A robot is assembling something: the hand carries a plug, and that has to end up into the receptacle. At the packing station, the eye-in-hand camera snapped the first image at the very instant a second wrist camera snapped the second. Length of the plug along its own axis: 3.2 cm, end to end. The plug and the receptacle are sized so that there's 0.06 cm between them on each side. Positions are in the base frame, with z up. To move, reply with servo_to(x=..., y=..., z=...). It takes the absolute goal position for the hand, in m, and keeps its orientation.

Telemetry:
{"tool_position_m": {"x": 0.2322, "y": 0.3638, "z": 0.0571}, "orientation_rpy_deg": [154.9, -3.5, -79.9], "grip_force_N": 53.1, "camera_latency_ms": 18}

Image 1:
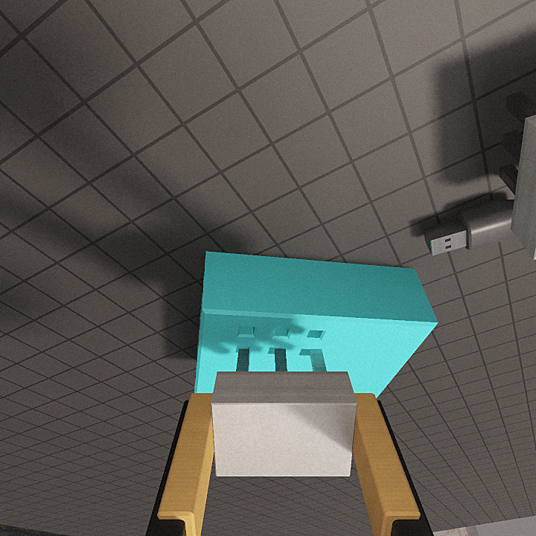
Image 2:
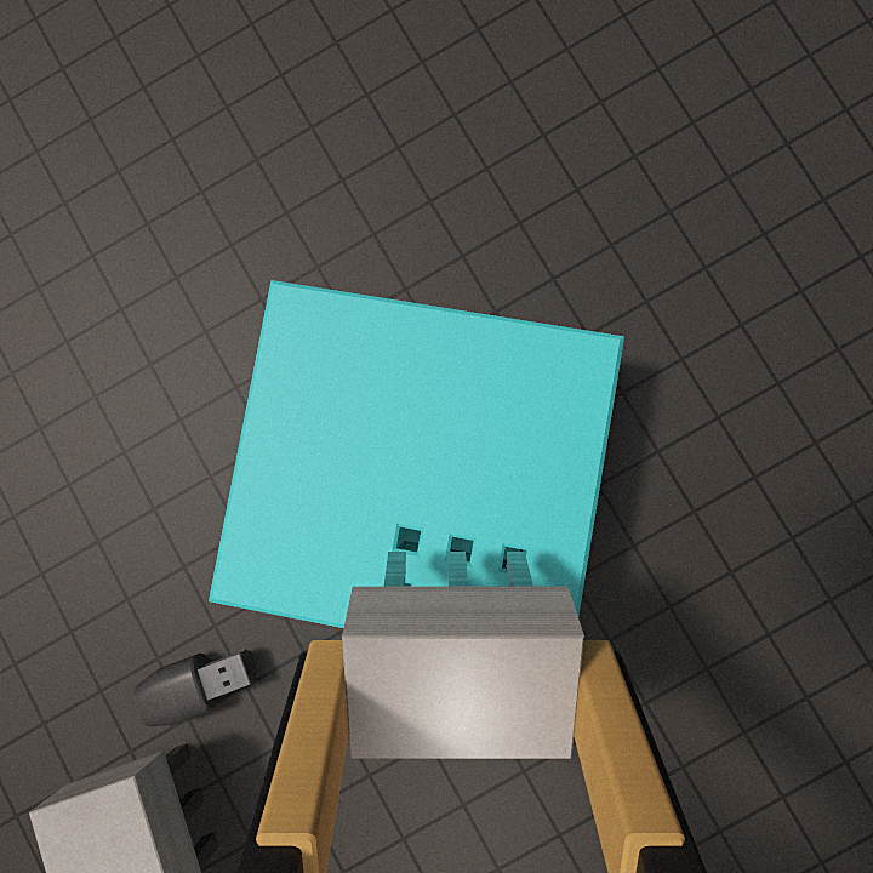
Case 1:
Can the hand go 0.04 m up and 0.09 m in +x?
servo_to(x=0.3222, y=0.3638, z=0.0971)
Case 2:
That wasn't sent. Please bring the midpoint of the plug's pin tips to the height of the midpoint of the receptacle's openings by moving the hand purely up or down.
servo_to(x=0.2322, y=0.3638, z=0.0472)
